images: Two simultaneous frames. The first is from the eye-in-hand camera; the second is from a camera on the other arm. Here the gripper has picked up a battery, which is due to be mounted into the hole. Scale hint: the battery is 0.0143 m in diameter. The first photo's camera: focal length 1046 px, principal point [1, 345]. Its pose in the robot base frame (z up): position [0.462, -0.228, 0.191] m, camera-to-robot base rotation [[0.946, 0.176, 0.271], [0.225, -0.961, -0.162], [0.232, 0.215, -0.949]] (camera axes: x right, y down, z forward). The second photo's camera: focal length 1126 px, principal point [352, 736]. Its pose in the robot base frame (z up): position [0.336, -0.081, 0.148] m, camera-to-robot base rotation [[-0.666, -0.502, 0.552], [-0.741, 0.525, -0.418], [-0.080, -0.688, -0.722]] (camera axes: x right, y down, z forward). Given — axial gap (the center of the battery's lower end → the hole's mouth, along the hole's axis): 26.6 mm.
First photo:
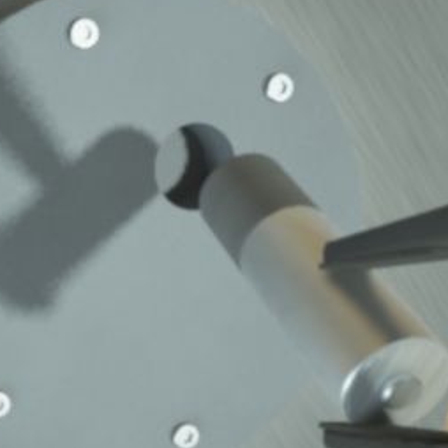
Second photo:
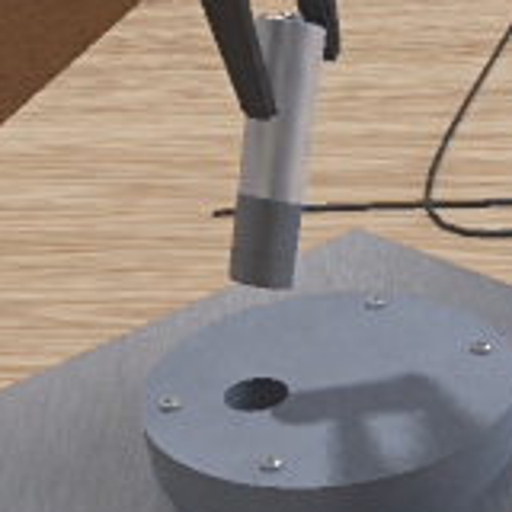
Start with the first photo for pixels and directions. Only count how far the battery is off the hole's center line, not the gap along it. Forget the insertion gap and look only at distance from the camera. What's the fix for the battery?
Move it away from the camera.
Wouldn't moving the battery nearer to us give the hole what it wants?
No
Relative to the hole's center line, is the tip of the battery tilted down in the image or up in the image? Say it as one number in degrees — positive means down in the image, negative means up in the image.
-23
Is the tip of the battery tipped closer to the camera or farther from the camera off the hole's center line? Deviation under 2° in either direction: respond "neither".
closer
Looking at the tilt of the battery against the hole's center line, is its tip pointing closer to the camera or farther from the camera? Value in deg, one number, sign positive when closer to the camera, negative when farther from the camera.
2
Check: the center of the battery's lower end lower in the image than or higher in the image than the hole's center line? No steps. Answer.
lower
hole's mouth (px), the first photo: [195, 167]
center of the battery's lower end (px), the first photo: [241, 193]
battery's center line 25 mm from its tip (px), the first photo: [309, 277]
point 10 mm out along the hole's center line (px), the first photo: [219, 170]
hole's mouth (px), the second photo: [256, 394]
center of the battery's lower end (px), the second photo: [259, 284]
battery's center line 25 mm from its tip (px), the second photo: [274, 159]
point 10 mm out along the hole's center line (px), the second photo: [250, 355]
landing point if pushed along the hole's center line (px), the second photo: [275, 393]
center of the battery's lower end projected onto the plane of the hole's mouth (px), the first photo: [175, 182]
